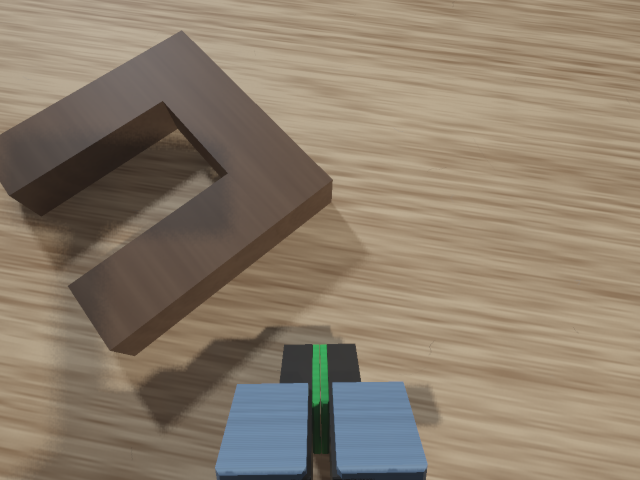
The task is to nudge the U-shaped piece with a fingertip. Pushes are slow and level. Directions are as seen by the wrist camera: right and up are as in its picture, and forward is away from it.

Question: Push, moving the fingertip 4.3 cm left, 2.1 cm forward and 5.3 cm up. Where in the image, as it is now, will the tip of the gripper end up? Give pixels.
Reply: (207, 211)

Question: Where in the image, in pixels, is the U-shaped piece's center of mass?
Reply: (174, 166)

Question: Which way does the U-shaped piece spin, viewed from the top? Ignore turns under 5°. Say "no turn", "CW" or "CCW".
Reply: no turn
